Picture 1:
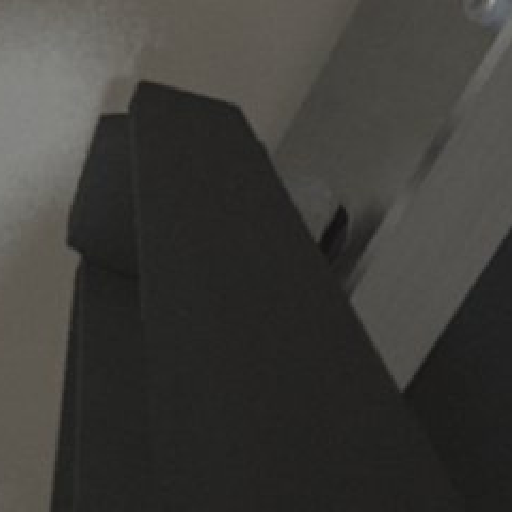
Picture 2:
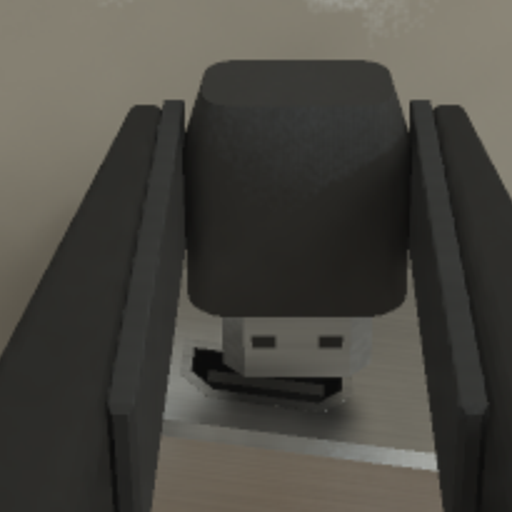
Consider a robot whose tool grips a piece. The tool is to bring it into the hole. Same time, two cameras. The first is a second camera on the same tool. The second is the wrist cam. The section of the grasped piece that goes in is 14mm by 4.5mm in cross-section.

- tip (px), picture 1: (313, 238)
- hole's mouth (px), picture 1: (320, 259)
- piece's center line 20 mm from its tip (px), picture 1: (163, 199)
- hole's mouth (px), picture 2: (266, 376)
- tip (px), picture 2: (297, 361)
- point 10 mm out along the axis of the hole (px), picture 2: (282, 295)
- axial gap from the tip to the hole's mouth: 3 mm
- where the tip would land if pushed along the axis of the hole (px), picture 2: (293, 381)
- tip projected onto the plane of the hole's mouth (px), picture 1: (330, 245)

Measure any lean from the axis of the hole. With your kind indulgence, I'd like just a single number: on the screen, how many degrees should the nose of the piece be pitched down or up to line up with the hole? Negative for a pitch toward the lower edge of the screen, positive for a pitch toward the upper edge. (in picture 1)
-7°

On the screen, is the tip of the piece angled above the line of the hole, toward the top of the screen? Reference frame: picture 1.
Yes

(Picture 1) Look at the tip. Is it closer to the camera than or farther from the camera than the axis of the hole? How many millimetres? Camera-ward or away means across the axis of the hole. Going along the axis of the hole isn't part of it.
1 mm closer

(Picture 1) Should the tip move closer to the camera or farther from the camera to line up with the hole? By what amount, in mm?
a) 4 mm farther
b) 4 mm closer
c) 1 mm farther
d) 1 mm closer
c

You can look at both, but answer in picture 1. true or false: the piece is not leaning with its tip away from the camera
true

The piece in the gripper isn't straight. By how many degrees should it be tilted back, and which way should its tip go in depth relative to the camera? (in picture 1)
6°, tip away from the camera
